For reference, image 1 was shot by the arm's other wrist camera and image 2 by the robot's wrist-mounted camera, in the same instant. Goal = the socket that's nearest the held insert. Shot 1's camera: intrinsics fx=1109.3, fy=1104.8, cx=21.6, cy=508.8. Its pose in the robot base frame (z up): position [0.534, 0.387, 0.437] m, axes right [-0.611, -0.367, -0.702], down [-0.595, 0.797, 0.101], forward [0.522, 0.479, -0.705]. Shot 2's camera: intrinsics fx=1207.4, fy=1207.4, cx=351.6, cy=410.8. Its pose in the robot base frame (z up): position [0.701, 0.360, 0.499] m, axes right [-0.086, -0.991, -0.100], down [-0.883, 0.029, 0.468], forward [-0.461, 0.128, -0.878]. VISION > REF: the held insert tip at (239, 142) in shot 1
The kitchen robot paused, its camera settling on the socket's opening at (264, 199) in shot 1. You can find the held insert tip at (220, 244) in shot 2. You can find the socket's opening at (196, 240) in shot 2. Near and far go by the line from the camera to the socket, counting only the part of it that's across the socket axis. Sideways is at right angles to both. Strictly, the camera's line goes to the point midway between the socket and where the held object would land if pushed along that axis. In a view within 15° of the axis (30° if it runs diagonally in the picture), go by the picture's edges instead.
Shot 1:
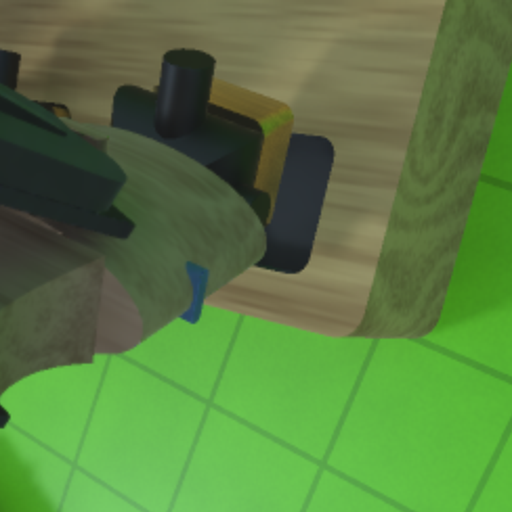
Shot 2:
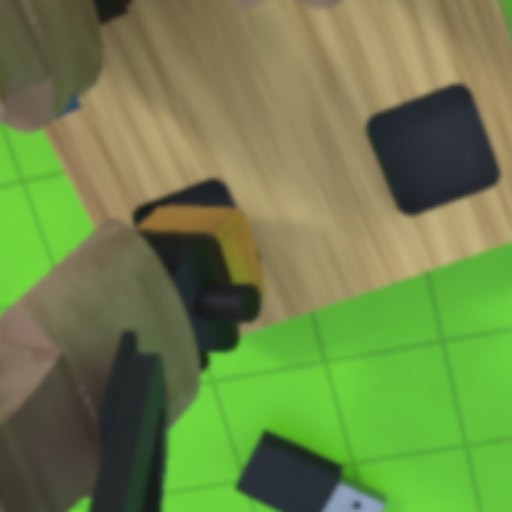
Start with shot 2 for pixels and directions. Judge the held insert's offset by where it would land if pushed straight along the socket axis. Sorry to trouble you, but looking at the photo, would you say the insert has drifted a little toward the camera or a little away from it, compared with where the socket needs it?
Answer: toward
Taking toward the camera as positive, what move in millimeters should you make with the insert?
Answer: -5.9 mm
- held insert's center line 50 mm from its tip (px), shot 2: (55, 414)
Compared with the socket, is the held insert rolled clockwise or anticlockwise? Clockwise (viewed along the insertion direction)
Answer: clockwise
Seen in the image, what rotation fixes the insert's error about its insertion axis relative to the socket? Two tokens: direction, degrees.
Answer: anticlockwise 13
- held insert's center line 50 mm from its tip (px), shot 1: (12, 270)
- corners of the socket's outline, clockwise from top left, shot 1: (225, 124), (338, 138), (305, 277), (198, 254)
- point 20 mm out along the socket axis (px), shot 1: (186, 185)
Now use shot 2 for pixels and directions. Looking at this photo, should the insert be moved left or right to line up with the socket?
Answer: It should be moved left.
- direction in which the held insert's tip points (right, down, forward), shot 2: [0.43, -0.61, 0.66]
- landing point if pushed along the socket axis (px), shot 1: (274, 151)
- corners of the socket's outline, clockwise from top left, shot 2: (126, 210), (221, 173), (266, 269), (173, 303)
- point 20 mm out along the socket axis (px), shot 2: (172, 279)
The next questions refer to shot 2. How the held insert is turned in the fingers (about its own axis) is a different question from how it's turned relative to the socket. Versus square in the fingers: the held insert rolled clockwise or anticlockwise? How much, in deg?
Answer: anticlockwise, 15°
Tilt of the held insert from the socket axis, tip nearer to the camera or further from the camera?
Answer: nearer
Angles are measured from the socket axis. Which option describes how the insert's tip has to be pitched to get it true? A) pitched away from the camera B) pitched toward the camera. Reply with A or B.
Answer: A
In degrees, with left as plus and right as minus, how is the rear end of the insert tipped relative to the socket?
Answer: +10°
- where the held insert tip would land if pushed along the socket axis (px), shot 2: (230, 226)
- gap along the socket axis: 9.4 mm
